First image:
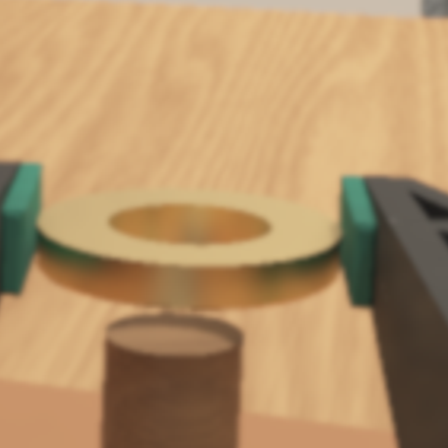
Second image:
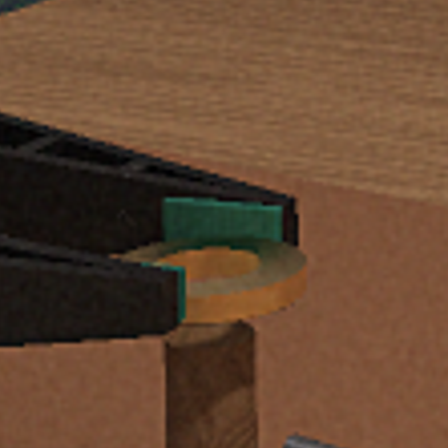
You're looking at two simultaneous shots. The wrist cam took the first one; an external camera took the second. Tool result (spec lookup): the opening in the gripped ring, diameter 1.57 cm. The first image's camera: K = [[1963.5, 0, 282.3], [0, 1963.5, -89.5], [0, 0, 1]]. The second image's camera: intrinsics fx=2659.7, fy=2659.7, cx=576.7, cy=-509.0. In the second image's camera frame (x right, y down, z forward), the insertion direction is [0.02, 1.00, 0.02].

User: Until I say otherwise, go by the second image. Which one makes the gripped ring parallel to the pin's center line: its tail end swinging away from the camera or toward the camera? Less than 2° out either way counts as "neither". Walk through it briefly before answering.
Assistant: If it were straight, the gripped ring would be seen about 73° from end-on
It's seen about 73° from end-on
Its tail end leans 73 - 73 = 0°
=> neither
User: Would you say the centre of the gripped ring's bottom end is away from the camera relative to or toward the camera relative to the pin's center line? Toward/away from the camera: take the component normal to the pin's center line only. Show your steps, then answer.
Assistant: The second image: bottom at (208, 293), pin at (209, 334)
The first image: bottom at (188, 266), pin at (174, 332)
Let g be the gap along the axis, d the offset away from the second image's camera, and s the offset to the right in the second image
s ≈ -0.1 mm
In the second image it looks 5.7 mm out along the axis: 0.95 g + 0.31 d = 5.7
In the first image it looks 1.0 mm across the axis (right is positive): -0.89 d - 0.46 s = 1.0
Solving: g = 6.3 mm, d = -1.1 mm
=> Toward
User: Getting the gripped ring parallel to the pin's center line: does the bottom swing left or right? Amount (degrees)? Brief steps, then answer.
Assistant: Bottom at (208, 293)
10 mm back along its center line: (206, 225)
If it were straight, that would be at (206, 225)
The difference has a component of 0.0 px left
At about 6.91 px/mm, that's 0.0 / 6.91 = 0.0 mm
Its tail end leans asin(0.0 / 10) = 0° that way
=> 0°
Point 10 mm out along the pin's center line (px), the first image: (178, 229)
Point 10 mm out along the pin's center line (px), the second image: (208, 266)
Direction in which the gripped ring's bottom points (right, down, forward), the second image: [0.02, 1.00, 0.02]
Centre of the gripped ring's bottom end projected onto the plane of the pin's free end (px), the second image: (208, 336)
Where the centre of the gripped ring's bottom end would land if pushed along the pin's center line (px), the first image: (185, 331)
